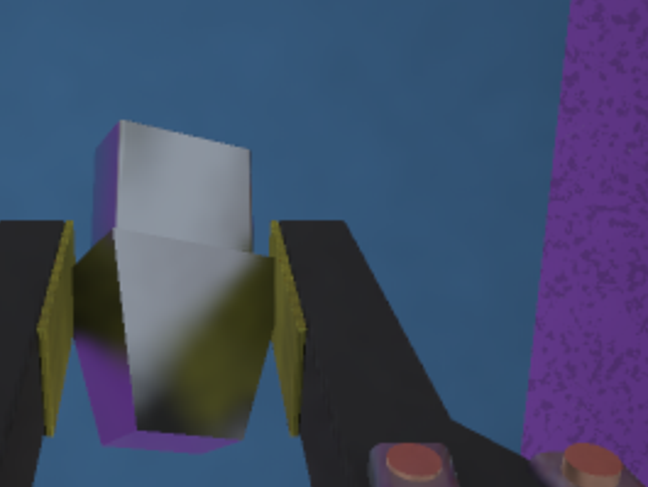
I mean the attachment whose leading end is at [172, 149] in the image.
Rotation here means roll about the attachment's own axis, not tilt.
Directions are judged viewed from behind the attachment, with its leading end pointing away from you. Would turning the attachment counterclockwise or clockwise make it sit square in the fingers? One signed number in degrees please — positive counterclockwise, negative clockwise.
+25
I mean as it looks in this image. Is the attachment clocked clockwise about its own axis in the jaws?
yes
